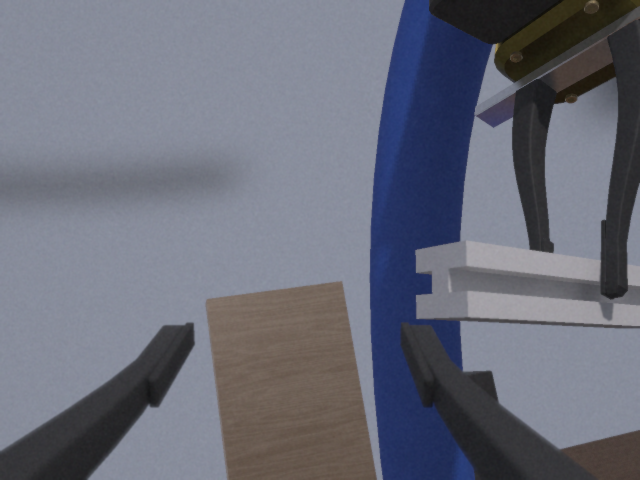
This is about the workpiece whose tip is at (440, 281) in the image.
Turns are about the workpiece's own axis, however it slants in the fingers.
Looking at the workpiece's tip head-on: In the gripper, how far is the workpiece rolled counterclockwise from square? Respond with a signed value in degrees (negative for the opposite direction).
-7
